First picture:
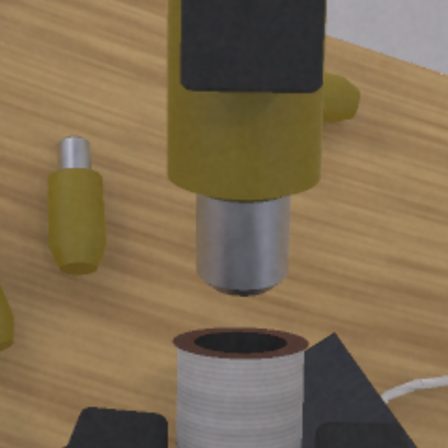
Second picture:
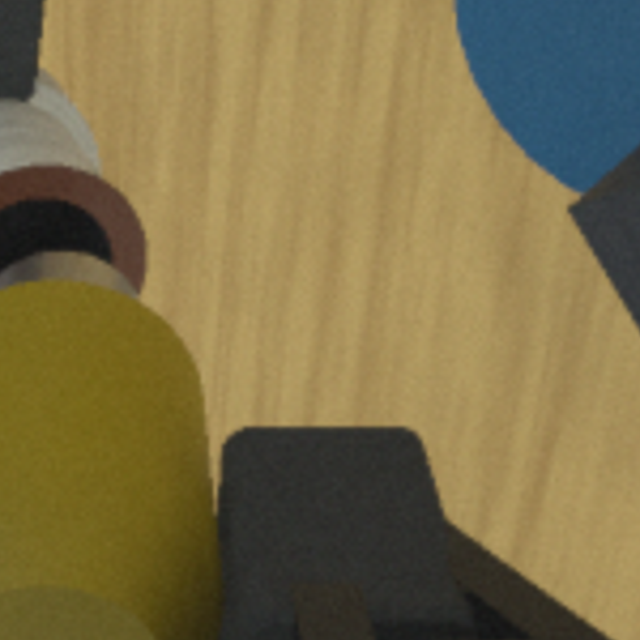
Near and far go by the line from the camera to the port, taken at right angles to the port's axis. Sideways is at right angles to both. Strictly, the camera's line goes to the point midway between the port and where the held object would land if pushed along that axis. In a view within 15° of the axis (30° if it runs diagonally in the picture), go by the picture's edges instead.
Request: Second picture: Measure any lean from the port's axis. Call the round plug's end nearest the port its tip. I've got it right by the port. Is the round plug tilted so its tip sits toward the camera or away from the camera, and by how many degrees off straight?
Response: Tip away from the camera, 8°
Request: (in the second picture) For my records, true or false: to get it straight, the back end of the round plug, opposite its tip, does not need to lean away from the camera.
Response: False
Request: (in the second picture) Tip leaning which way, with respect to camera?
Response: Away from the camera.
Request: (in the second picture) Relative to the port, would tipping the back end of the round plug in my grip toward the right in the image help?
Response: Yes
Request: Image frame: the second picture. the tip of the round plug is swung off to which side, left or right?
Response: right
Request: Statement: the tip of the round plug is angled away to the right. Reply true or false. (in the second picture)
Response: true
